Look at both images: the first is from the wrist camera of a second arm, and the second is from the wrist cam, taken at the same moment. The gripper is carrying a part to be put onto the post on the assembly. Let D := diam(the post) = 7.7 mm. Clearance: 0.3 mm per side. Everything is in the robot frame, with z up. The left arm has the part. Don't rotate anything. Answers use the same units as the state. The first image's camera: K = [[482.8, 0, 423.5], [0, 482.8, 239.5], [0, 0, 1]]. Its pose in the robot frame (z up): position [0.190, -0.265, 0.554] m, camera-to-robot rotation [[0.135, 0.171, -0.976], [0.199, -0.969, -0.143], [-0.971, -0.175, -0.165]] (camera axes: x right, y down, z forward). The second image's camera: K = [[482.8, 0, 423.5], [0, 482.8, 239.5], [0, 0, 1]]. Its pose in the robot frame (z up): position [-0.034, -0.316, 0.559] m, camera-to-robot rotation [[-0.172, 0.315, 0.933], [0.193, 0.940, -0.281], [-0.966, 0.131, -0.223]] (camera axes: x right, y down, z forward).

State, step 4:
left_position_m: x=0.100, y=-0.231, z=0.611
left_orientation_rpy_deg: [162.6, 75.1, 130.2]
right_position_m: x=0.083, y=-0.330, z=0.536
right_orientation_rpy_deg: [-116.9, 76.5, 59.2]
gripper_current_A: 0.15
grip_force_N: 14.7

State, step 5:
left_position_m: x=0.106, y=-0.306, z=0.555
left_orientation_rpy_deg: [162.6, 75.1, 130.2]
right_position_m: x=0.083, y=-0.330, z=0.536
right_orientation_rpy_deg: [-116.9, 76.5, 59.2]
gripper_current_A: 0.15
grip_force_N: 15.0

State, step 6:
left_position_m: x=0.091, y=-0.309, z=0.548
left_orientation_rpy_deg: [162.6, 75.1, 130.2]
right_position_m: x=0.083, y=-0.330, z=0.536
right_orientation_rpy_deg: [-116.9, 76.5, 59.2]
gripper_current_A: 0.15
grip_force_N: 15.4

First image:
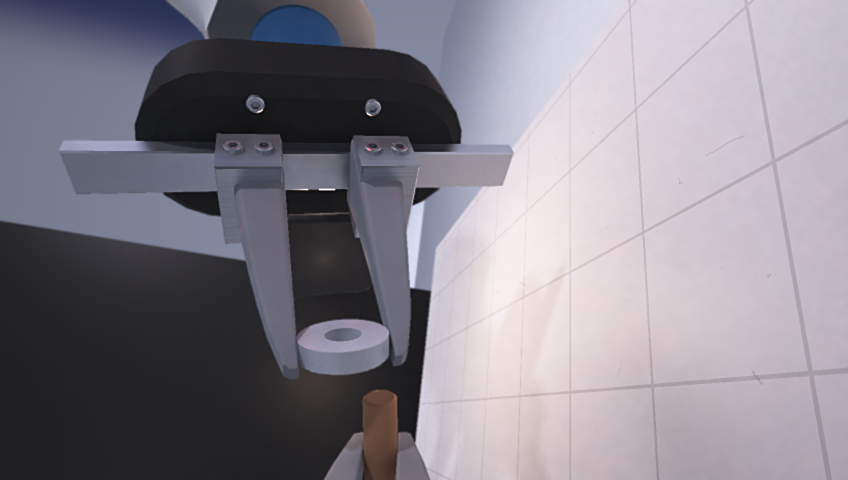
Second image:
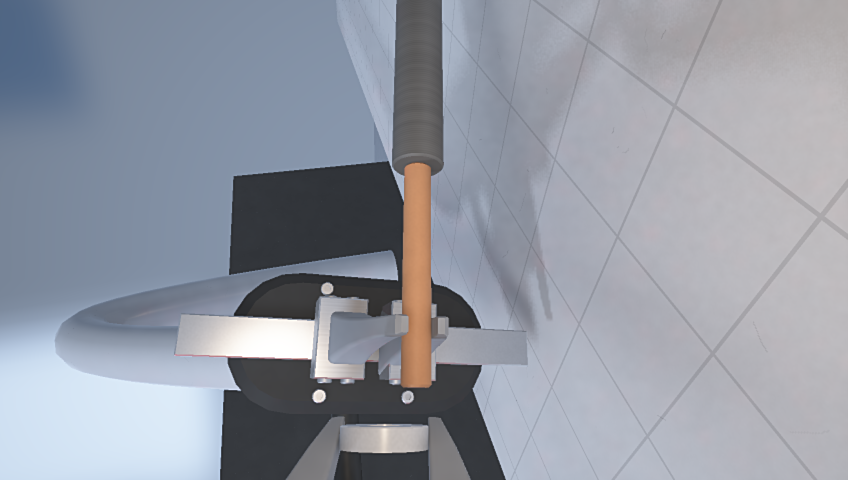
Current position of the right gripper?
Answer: x=0.083, y=-0.330, z=0.536
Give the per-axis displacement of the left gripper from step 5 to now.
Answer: x=-0.015, y=-0.003, z=-0.007
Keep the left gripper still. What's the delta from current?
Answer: x=0.000, y=0.000, z=0.000
